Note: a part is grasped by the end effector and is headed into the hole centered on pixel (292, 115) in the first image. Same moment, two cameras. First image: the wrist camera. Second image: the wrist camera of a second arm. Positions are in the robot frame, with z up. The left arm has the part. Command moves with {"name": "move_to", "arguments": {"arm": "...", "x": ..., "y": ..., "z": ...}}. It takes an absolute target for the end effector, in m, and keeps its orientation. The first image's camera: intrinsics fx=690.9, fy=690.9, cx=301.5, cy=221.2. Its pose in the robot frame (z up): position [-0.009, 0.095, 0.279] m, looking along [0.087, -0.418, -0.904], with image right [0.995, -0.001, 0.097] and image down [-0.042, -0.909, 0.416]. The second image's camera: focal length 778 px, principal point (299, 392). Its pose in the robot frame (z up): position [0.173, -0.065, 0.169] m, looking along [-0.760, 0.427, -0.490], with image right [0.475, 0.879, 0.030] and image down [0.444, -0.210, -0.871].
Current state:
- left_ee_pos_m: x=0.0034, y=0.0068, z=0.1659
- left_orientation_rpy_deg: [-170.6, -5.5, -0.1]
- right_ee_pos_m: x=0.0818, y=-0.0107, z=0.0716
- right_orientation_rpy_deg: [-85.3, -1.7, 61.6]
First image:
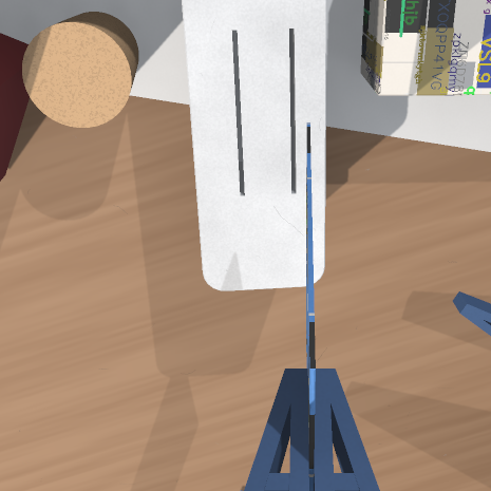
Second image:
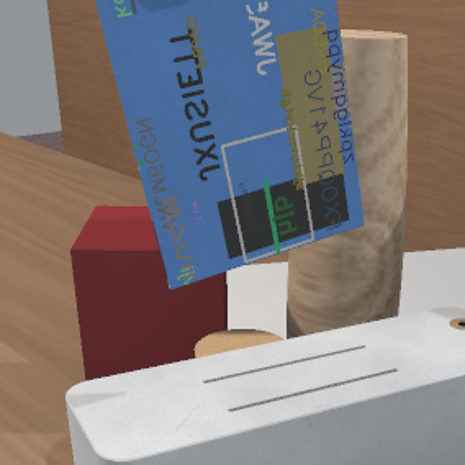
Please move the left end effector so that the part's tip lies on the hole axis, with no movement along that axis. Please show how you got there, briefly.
Now at x=0.0034, y=0.0068, z=0.1659
Move by x=-0.0006, y=0.0154, z=0.0000
x: 0.0034 - 0.0006 = 0.0028
y: 0.0068 + 0.0154 = 0.0222
z: 0.1659 + 0.0000 = 0.1659
So: {"name": "move_to", "arguments": {"arm": "left", "x": 0.0028, "y": 0.0222, "z": 0.1659}}
